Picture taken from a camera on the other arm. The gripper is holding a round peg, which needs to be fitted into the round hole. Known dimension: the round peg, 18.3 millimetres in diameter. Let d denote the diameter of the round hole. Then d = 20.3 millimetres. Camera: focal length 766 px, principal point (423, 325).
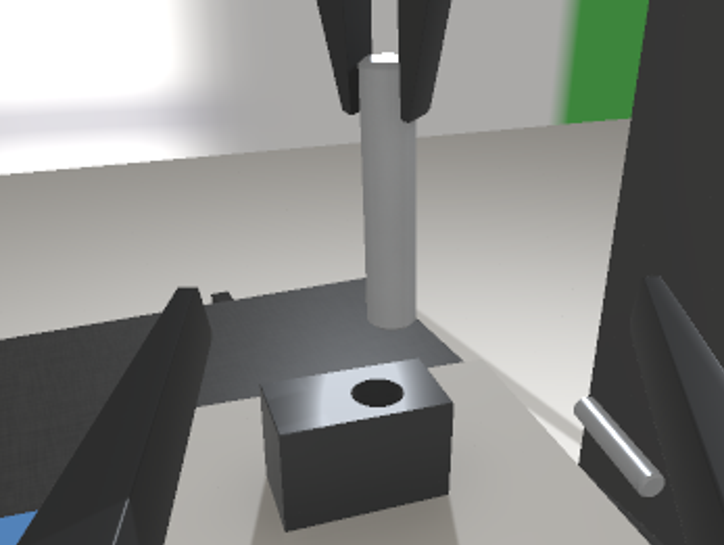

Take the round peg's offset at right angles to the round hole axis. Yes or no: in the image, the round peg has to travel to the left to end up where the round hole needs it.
Yes

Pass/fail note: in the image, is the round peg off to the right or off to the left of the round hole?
Off to the right

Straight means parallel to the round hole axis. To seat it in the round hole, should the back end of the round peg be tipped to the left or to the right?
right

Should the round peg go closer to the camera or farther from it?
Closer

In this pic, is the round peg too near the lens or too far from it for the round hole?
Too far

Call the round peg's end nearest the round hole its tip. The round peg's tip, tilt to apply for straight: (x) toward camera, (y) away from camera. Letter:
x

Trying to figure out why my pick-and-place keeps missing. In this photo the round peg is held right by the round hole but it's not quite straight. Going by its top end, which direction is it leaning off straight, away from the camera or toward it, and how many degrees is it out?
Toward the camera, 2.7°

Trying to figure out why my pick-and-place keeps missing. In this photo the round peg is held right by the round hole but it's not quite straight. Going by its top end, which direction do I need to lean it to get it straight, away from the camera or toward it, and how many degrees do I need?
Away from the camera, 2.7°
